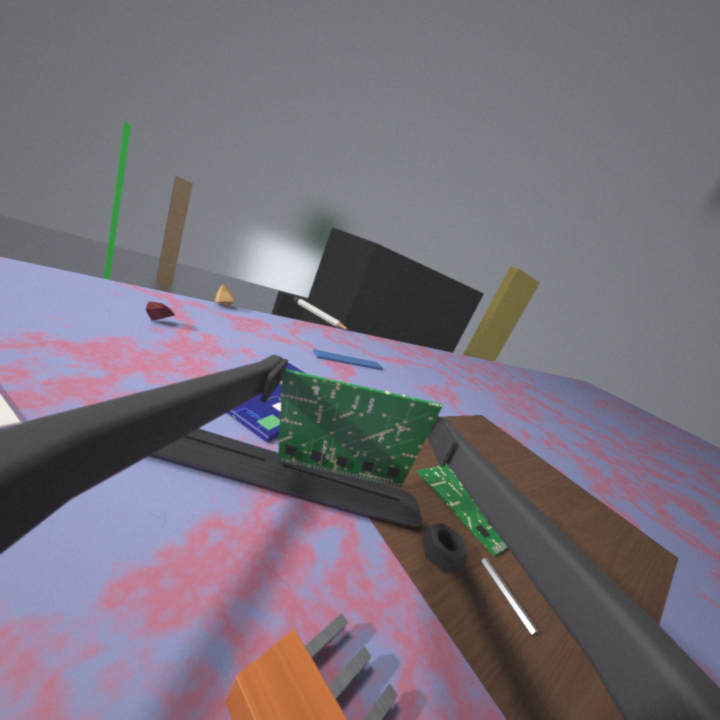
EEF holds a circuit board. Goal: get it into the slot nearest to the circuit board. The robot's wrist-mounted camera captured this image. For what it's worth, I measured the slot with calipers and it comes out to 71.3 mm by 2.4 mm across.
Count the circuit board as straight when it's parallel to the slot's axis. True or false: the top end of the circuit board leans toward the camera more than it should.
True
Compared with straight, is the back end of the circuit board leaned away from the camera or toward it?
Toward the camera
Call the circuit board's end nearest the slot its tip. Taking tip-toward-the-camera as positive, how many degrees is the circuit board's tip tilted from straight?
-21.1 degrees
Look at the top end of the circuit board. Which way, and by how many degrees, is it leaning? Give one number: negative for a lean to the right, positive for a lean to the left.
+5.2°
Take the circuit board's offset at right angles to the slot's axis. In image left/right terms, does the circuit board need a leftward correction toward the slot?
No
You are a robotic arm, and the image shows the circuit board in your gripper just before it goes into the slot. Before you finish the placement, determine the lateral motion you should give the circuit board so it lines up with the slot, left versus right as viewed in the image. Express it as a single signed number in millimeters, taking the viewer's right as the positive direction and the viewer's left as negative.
+4.3 mm
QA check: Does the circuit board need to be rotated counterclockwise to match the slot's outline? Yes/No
Yes
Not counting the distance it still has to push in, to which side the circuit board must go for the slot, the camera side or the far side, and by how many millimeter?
To the far side, 1.5 mm.
